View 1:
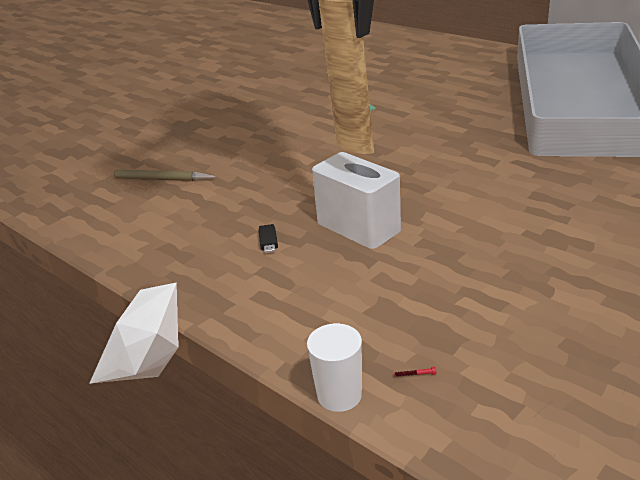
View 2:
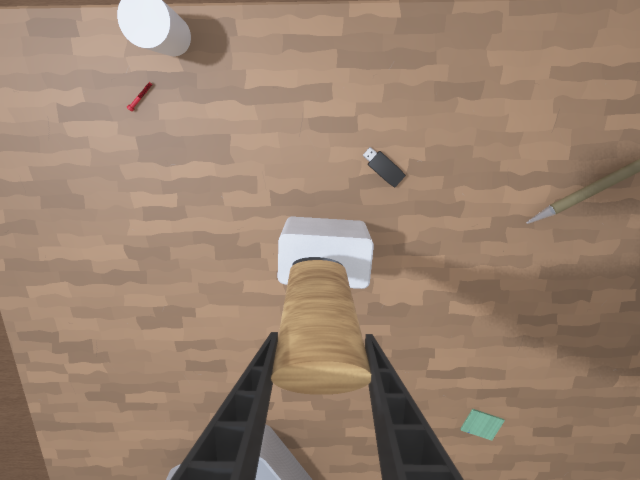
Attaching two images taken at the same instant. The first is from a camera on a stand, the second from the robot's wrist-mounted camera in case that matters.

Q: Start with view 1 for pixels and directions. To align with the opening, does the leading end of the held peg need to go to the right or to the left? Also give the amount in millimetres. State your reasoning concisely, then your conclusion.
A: Tip at [355, 147], opening at [362, 170]
Gap along the axis ≈ 21.2 mm
Pushed straight in, it lands at [356, 173]
Its miss has a component of 5.6 px to the left
Scale that way ≈ 1.37 px/mm
Offset = 5.6 / 1.37 = 4.1 mm
Final answer: Right, 4.1 mm
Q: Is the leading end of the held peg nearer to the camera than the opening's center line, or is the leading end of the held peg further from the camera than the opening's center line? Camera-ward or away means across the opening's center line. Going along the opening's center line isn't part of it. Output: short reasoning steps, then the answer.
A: View 1: tip at [355, 147], opening at [362, 170]
View 2: tip at [317, 270], opening at [317, 266]
Let g be the gap along the axis, d the offset away from view 1's camera, and s the offset to the right in view 1
s ≈ -4.1 mm
In view 1 it looks 16.6 mm out along the axis: 0.88 g + 0.48 d = 16.6
In view 2 it looks 0.1 mm across the axis (right is positive): 0.69 d - 0.72 s = 0.1
Solving: g = 21.1 mm, d = -4.1 mm
Final answer: Nearer
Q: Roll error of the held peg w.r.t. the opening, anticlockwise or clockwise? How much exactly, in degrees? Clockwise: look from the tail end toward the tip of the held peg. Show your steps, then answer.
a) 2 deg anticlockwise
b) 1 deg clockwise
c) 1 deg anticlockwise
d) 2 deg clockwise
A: Across its tip, its midline runs from [338, 142] to [372, 152]
Matched to the opening, that would run from [338, 142] to [372, 153]
So it's rolled about 2° anticlockwise
Final answer: a
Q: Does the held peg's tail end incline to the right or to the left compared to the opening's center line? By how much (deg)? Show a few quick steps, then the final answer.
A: Tip at [355, 147]
50 mm back along its center line: [347, 80]
If it were straight, that would be at [350, 80]
The difference has a component of 3.2 px to the left
At about 1.49 px/mm, that's 3.2 / 1.49 = 2.1 mm
Its tail end leans asin(2.1 / 50) = 2° that way, so its tip points to the right
Final answer: Left, 2 deg
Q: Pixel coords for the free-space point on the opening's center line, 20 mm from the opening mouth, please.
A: [360, 146]
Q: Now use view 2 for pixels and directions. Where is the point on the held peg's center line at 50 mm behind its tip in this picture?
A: [319, 306]
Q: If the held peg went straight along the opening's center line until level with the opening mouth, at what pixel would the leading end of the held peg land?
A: [318, 258]
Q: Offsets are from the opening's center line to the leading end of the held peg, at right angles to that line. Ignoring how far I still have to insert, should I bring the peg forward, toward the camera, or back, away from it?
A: I should bring it back.
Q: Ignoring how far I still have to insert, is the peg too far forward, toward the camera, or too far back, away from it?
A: It's too far forward.
